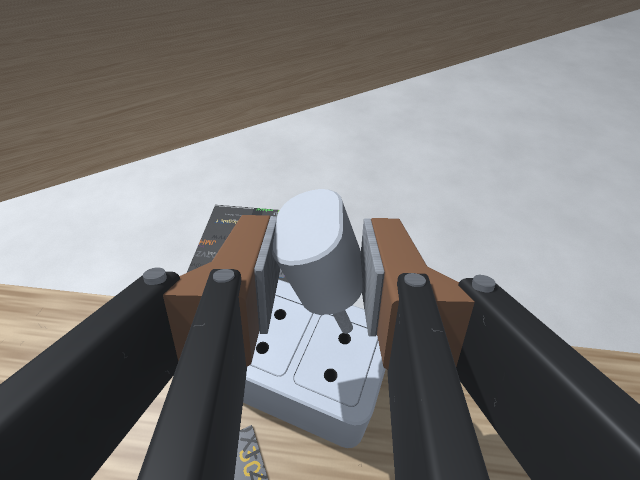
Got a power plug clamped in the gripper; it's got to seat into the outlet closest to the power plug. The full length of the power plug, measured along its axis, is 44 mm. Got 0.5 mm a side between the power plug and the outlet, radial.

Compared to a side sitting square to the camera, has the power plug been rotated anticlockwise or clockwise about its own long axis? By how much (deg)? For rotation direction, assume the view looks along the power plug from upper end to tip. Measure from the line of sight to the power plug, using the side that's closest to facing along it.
Clockwise, 19.7°

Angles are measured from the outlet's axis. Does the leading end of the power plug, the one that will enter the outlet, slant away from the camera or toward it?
toward

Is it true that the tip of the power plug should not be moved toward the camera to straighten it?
Yes

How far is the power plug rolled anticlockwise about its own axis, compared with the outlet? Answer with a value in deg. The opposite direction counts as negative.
20.8

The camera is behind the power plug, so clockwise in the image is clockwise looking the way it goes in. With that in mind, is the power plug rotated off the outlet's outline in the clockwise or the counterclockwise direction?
It's rotated off in the counterclockwise direction.

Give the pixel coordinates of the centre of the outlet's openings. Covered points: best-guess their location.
(337, 356)

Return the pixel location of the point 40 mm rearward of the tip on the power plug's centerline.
(310, 230)

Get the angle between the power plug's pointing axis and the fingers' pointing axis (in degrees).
75.6°

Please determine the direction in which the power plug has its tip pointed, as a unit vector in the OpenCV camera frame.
[0.32, 0.69, 0.66]

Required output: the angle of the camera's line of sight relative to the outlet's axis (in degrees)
23.0°

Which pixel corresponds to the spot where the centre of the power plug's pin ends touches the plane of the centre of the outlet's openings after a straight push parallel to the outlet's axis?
(340, 355)

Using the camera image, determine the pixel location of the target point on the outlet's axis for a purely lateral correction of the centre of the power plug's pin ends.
(343, 306)
